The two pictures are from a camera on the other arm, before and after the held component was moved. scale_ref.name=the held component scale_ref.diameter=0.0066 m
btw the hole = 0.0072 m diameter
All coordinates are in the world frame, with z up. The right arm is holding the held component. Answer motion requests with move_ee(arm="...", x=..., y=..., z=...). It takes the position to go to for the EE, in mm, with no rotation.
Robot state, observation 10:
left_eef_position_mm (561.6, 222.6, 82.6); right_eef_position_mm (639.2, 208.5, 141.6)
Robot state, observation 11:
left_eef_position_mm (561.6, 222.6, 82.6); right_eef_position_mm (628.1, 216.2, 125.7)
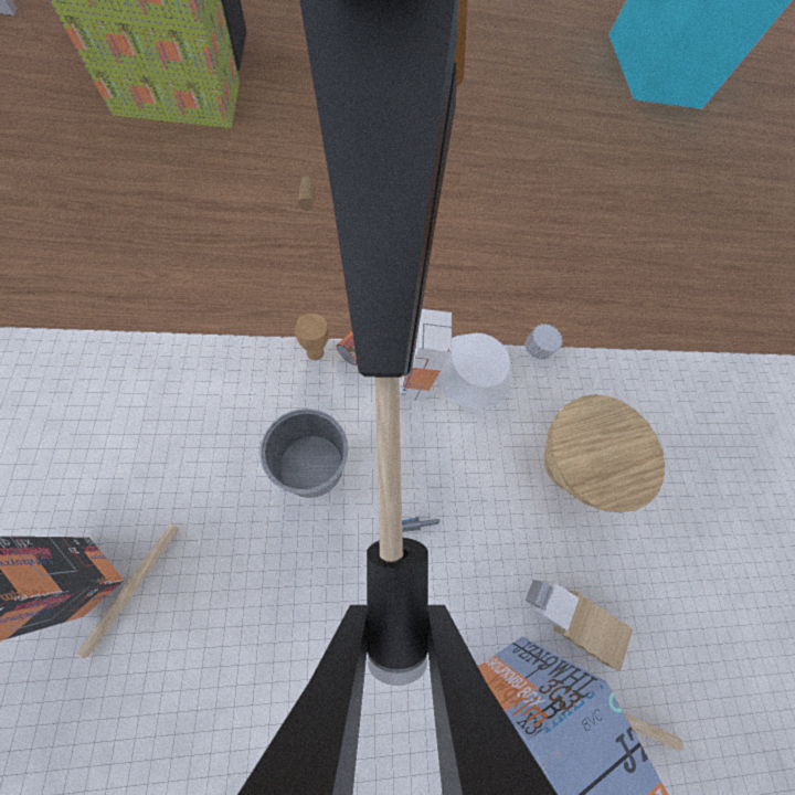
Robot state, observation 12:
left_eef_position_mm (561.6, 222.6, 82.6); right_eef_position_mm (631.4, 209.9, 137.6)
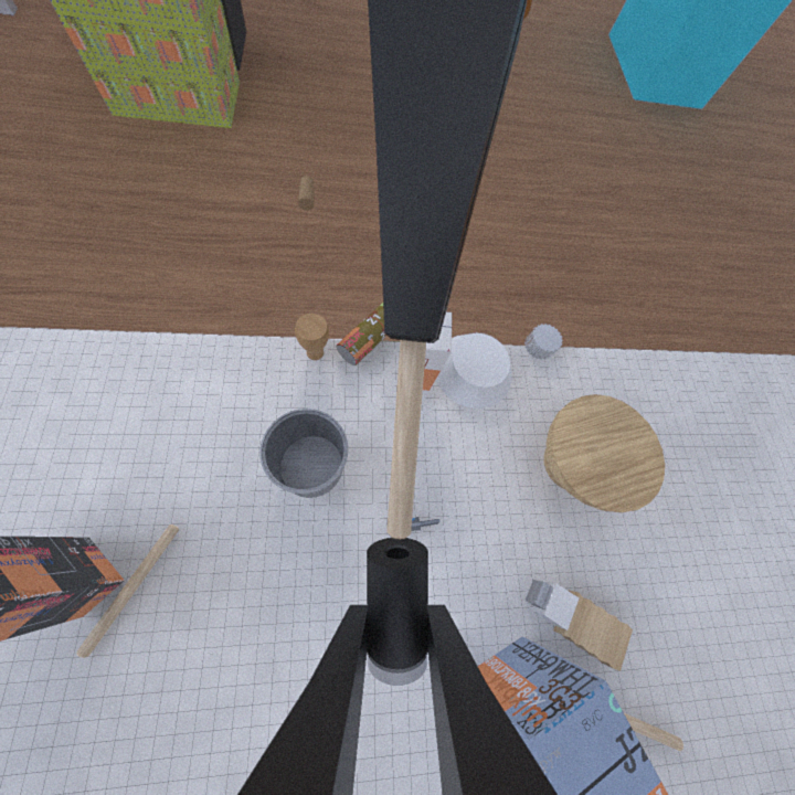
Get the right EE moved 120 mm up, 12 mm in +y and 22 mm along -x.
move_ee(arm="right", x=609.4, y=221.9, z=257.6)
